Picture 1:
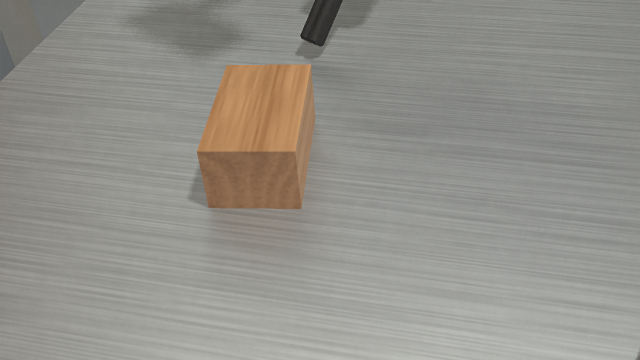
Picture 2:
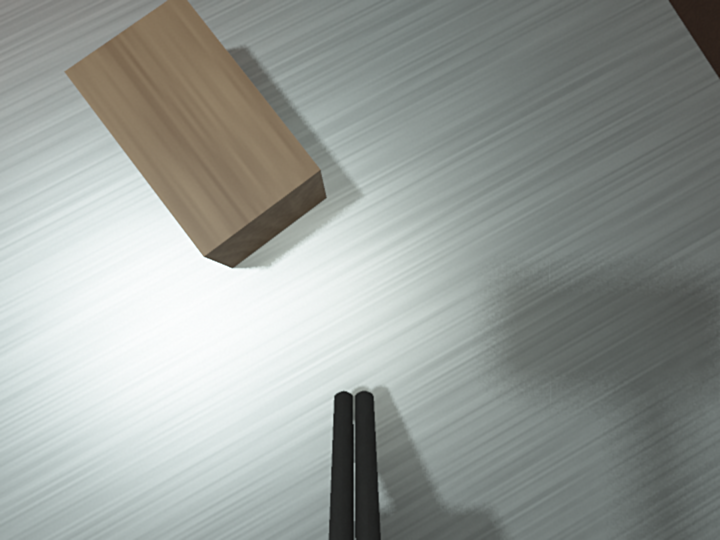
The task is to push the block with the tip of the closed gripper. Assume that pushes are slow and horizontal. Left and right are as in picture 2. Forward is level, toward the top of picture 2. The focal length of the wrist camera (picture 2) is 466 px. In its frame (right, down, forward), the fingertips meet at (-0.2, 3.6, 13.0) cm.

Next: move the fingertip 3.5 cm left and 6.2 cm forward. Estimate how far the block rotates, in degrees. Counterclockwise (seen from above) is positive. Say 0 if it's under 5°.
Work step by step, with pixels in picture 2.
The push goes from (353, 399) to (234, 182).
In picture 2, it goes mostly up.
The center of mass is at (208, 141). Projected to the push's height, it's at (213, 147).
The push's line passes through the center of mass.
Pushing up, through the center of mass, slides it with almost no turn.
Answer: 0
